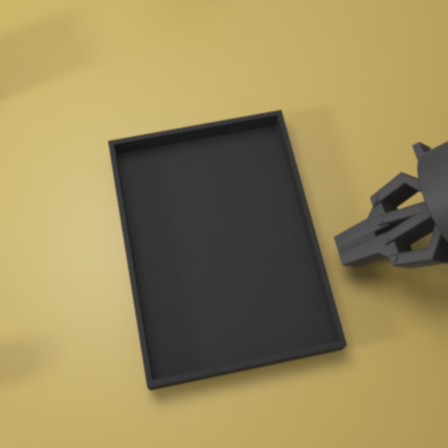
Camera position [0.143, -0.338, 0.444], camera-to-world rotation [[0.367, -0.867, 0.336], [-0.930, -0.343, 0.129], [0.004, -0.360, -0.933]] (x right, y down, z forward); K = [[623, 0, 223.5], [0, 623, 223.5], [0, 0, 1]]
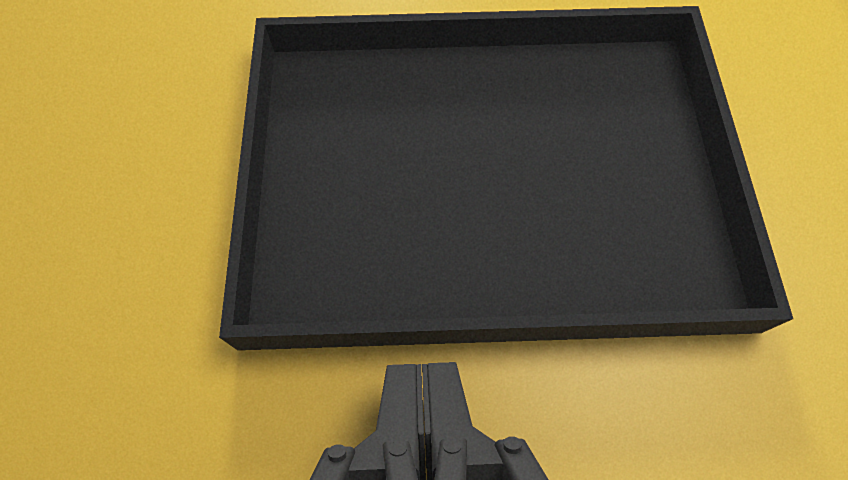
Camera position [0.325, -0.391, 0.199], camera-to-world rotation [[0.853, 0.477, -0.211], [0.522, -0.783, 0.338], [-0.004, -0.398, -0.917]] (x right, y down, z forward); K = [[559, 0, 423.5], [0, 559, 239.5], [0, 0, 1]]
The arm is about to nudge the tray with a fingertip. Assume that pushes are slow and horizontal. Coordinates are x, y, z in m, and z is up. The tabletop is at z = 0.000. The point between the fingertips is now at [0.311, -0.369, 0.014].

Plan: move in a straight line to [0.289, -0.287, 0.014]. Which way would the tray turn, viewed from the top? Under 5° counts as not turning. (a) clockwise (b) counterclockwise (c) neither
c

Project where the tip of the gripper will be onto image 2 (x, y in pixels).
[486, 174]

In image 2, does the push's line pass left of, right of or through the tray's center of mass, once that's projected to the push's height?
Through it

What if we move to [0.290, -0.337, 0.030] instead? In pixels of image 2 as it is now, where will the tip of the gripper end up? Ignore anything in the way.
[419, 264]
